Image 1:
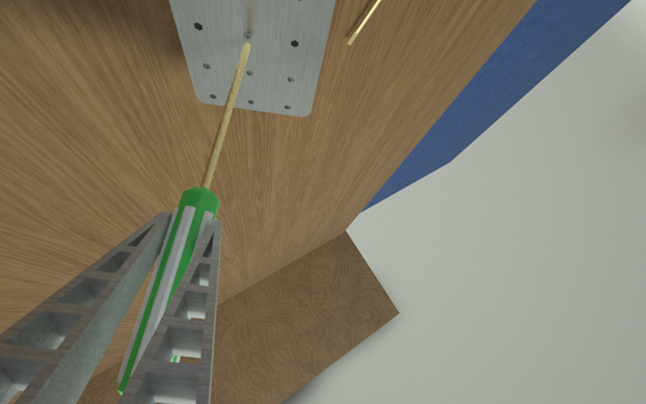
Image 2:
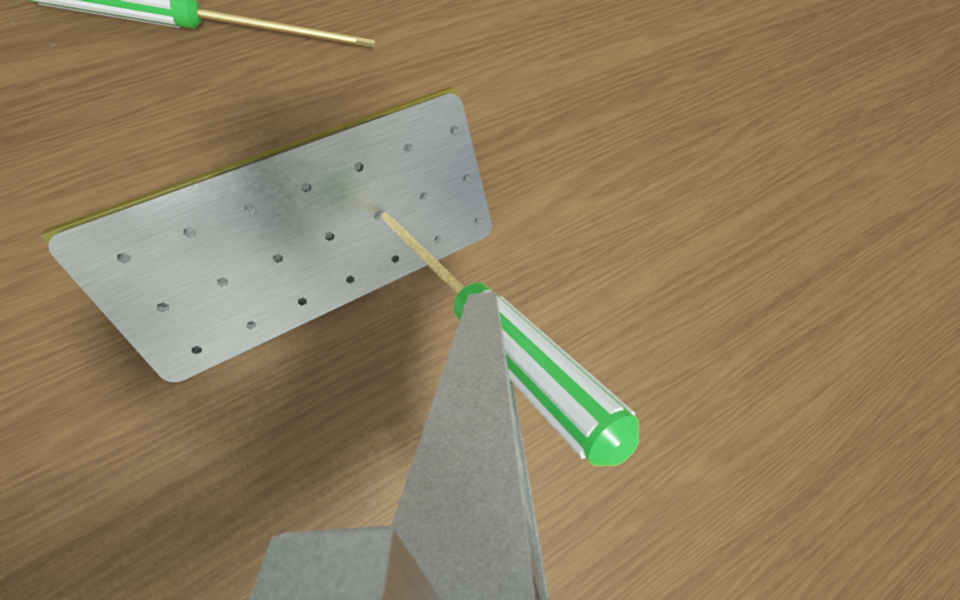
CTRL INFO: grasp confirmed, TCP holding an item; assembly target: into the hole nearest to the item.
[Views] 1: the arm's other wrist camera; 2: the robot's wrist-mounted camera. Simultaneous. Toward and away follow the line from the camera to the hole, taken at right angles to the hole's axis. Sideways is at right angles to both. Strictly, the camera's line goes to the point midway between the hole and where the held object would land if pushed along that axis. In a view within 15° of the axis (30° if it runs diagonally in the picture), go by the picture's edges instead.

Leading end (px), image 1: (247,45)
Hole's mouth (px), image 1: (247,35)
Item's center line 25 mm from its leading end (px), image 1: (236,81)
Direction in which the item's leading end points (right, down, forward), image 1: [0.11, -0.91, 0.40]
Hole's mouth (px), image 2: (378,216)
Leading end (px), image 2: (384,215)
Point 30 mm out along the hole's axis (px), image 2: (398,233)
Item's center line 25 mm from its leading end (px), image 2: (403,234)
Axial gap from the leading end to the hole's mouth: 4.3 mm
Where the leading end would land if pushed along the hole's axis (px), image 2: (382,213)
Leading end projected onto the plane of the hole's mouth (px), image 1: (248,39)
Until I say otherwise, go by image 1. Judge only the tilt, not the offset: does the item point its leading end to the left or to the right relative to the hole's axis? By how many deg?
5° right
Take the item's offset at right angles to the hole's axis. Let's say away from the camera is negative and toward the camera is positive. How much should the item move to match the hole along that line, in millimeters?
+2.0 mm
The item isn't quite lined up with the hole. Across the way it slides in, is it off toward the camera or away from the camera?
away
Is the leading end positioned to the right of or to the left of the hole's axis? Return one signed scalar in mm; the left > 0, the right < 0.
-0.7
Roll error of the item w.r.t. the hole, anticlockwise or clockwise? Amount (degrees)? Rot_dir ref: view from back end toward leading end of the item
Can't tell exactly from this view: somewhere between 16° clockwise and 15° anticlockwise. A closer look or another angle would help.
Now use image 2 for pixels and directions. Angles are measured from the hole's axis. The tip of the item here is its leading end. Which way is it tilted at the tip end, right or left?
left
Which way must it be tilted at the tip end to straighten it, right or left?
right
